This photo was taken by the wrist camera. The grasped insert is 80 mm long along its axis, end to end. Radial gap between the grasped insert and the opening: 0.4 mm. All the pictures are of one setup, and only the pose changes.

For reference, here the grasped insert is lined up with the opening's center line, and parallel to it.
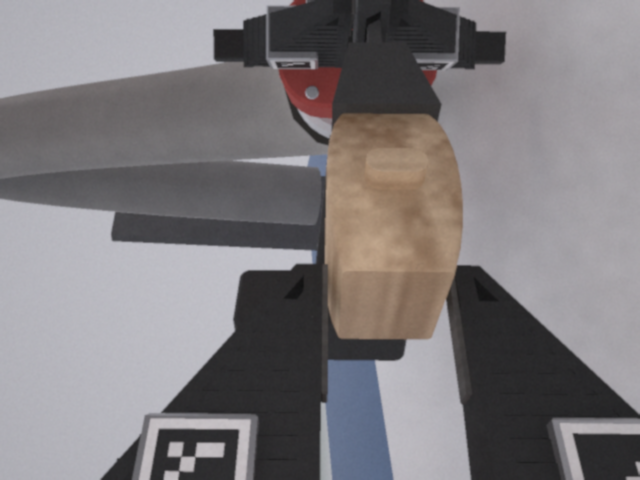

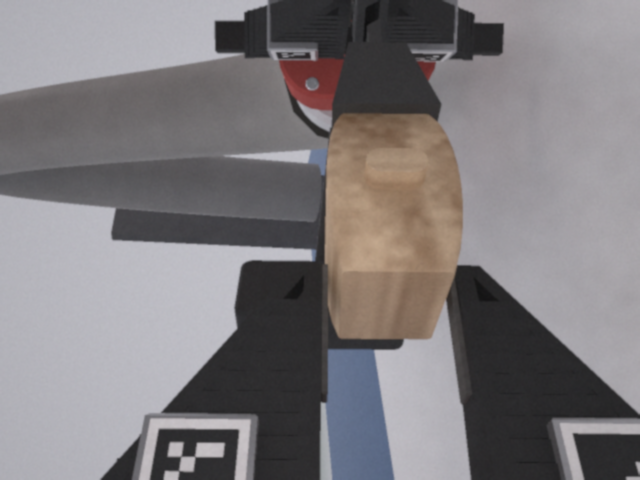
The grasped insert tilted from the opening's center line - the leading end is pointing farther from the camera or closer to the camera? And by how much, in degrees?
0 degrees
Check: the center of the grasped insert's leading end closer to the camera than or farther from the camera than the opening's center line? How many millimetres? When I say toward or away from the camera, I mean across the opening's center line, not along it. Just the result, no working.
0 mm
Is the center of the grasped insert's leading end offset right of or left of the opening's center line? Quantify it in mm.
0 mm
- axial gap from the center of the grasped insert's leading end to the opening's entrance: 7 mm

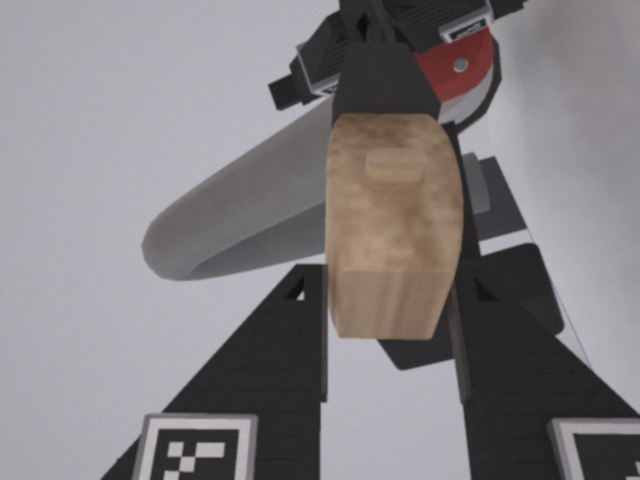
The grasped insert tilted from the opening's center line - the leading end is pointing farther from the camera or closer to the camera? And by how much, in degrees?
closer, 1 degree
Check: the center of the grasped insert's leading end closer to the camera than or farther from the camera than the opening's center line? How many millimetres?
0 mm
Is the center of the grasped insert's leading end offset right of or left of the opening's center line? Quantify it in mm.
0 mm
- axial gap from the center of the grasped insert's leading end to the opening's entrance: 2 mm

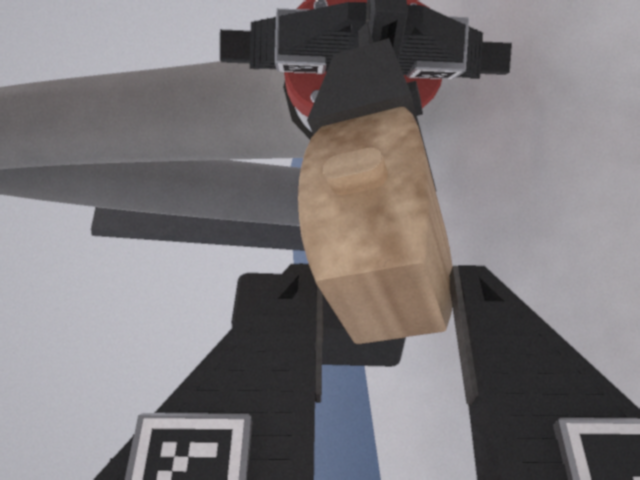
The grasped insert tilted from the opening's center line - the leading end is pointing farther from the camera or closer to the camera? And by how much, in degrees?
farther, 1 degree
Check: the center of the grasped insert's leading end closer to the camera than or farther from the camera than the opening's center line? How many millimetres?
closer, 1 mm
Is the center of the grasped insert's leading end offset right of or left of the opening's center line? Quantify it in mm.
left, 5 mm
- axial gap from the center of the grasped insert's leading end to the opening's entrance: 0 mm

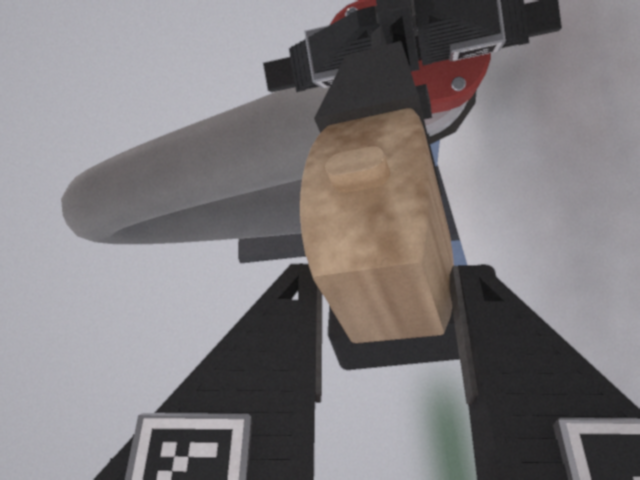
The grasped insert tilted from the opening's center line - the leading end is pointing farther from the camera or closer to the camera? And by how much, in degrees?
farther, 2 degrees
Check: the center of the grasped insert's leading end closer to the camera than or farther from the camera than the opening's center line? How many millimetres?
0 mm
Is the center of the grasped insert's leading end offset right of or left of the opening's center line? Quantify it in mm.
left, 5 mm
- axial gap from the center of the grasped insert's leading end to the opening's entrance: 1 mm

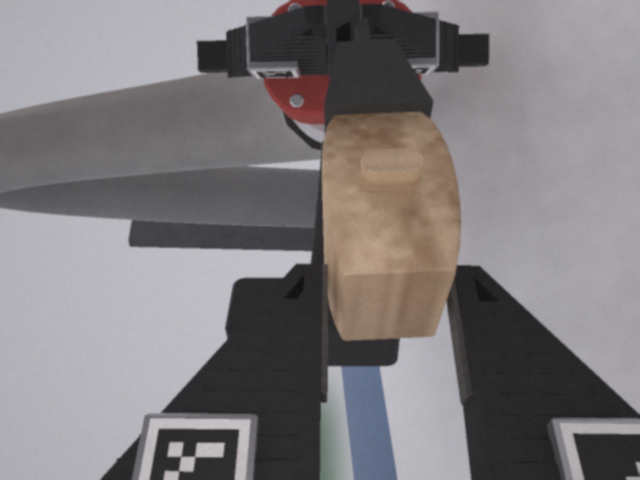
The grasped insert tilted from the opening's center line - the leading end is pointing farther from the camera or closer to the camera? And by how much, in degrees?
closer, 1 degree
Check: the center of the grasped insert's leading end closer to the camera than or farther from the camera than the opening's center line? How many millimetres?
closer, 2 mm
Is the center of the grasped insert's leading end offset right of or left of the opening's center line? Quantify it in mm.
right, 5 mm
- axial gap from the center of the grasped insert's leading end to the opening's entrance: 0 mm
